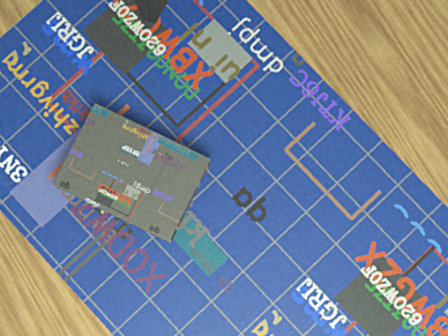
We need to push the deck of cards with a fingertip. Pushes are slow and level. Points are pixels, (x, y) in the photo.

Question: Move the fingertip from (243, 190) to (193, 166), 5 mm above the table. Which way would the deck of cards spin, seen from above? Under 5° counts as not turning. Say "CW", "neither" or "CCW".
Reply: CCW
